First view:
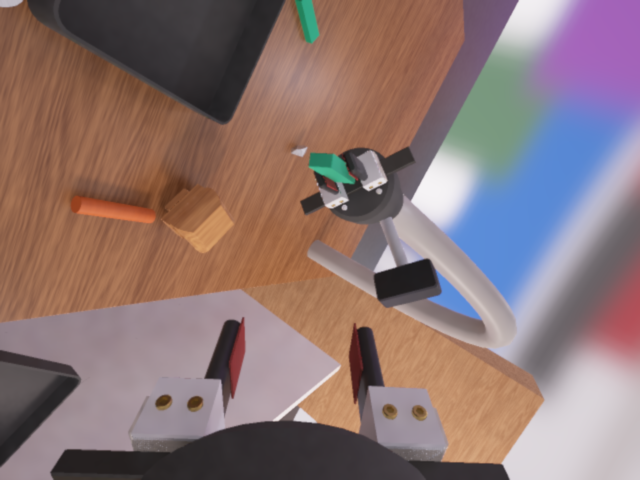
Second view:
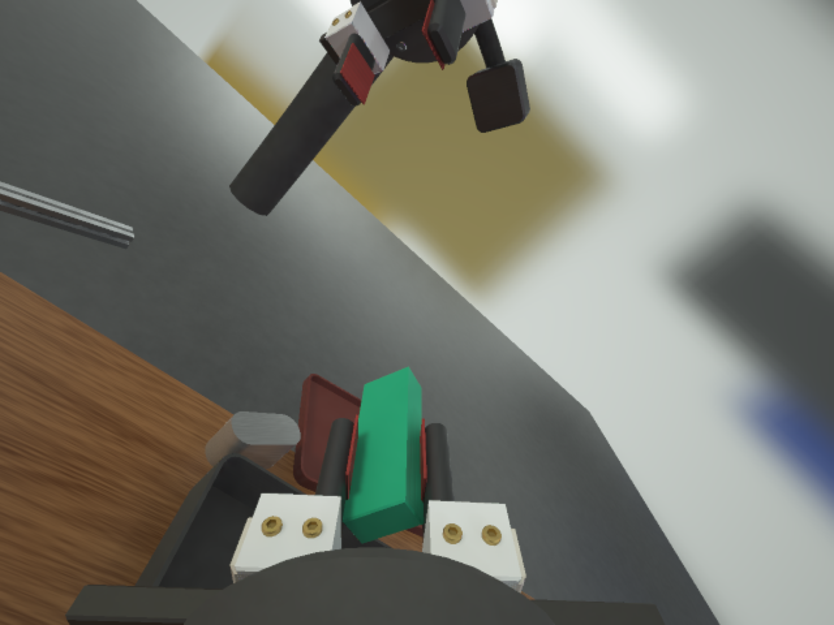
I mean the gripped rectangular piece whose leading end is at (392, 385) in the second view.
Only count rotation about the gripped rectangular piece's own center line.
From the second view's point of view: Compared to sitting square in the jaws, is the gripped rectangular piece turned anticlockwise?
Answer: Yes
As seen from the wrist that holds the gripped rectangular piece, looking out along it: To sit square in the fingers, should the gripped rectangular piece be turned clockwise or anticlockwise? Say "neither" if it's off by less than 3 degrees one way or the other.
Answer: Clockwise
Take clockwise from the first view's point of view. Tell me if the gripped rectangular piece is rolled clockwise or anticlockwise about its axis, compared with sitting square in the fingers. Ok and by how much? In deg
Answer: Clockwise, 31 degrees
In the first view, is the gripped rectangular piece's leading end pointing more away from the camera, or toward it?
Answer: Toward
